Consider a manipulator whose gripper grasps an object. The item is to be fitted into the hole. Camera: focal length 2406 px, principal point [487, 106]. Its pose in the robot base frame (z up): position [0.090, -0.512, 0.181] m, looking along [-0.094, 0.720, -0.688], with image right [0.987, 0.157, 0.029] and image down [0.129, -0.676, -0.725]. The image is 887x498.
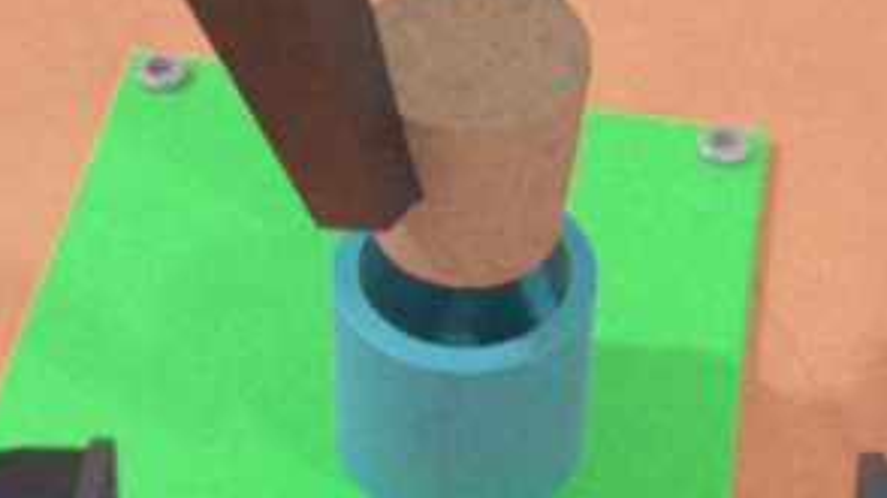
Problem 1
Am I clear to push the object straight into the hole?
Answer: Yes. It's lined up and straight, so guide it straight in.
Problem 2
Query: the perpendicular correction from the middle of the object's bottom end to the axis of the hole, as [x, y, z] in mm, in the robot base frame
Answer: [-0.1, -0.1, 0.0]
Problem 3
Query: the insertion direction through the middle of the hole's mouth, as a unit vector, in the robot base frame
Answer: [0.00, 0.00, -1.00]
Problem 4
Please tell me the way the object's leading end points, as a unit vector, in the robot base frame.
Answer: [0.00, 0.00, -1.00]
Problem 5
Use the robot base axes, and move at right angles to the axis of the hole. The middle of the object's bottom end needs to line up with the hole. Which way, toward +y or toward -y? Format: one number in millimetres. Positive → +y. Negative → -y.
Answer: -0.1
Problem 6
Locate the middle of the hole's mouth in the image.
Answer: [464, 267]
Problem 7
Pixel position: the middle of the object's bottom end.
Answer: [466, 216]
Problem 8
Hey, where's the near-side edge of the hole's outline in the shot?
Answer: [461, 348]
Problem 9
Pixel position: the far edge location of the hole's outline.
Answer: [467, 191]
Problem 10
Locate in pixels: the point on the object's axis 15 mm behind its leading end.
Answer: [470, 115]
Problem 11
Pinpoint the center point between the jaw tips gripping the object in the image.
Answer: [452, 135]
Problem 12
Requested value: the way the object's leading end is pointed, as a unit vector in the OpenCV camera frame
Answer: [-0.03, 0.73, 0.69]
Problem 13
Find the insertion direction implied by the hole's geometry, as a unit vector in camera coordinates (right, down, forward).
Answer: [-0.03, 0.73, 0.69]
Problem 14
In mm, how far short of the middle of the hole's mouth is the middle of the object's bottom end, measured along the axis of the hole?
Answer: 7.8 mm
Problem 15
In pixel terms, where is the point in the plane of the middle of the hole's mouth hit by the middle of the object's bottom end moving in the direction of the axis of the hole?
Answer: [465, 266]
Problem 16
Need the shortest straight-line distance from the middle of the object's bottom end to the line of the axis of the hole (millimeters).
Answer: 0.1
